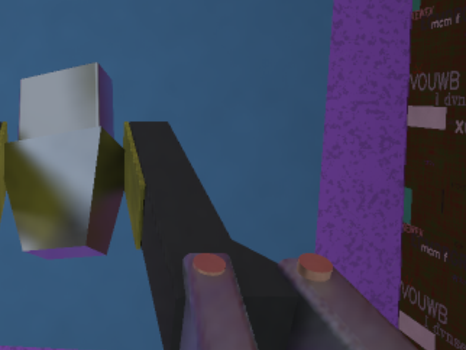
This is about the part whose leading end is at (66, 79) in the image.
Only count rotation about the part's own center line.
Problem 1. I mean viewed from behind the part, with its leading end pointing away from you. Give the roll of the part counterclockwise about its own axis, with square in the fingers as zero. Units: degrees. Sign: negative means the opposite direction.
25.0

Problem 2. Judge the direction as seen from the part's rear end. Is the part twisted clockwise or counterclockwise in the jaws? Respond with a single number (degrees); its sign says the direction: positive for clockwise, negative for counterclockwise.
-25.0

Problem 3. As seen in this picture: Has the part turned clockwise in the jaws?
no

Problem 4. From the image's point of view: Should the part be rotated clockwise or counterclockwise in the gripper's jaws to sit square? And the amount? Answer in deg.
25.0° clockwise
